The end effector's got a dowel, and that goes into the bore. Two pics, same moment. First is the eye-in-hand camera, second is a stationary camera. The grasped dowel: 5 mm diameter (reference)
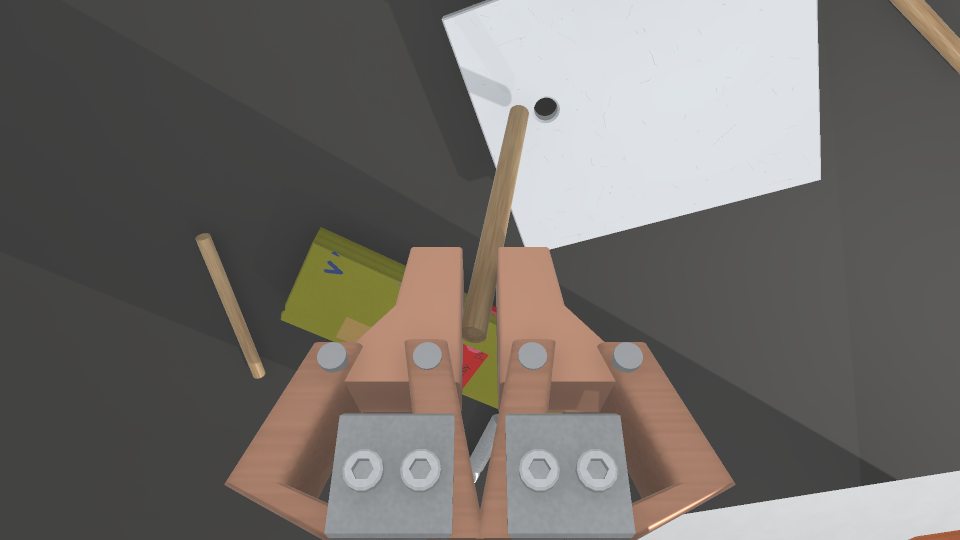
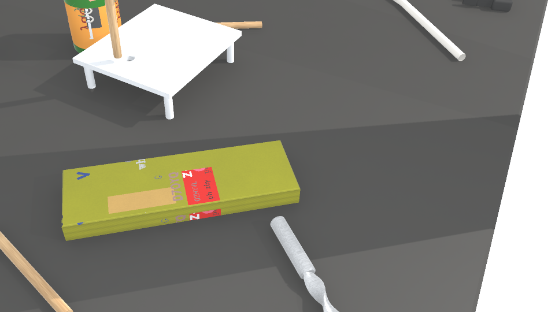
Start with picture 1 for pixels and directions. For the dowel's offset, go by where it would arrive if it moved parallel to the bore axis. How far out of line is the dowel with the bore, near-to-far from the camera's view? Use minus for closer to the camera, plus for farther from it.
-1 mm

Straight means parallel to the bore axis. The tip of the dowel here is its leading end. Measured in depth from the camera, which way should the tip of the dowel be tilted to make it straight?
Away from the camera

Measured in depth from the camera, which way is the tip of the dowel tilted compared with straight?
Toward the camera

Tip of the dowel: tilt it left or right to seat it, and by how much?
Left by 8°

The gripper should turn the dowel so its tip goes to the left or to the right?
So the tip goes to the left.

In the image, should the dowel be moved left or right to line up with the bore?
Right
